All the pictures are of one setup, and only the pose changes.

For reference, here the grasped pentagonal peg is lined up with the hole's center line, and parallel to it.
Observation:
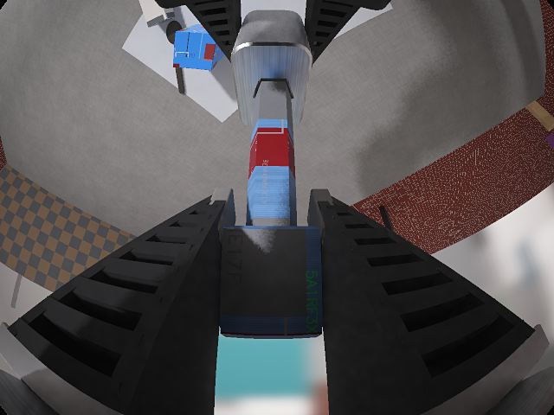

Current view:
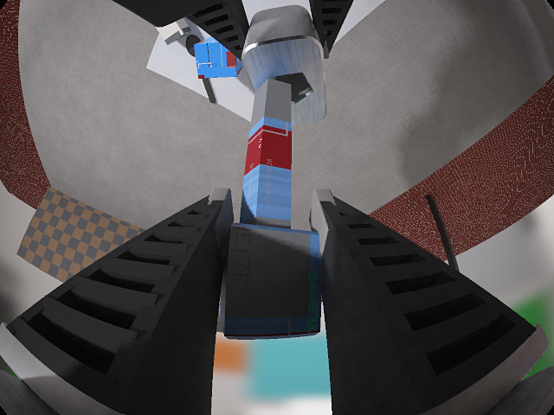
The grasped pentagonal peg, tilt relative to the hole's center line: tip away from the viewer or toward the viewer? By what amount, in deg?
1 deg toward
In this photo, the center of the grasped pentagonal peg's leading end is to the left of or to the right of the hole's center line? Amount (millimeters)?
7 mm left
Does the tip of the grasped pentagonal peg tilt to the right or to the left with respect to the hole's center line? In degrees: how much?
2 deg right
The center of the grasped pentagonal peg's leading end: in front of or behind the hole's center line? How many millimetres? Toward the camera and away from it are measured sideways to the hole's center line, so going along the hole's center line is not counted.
1 mm behind

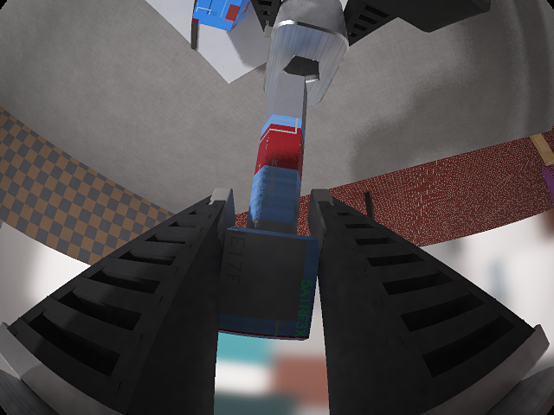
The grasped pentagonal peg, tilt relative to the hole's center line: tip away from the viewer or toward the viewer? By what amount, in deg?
2 deg away
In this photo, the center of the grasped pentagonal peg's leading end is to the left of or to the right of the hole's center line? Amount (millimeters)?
4 mm left
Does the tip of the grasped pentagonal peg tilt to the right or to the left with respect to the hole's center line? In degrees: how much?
1 deg left
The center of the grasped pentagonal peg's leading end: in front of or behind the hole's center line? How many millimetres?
1 mm in front
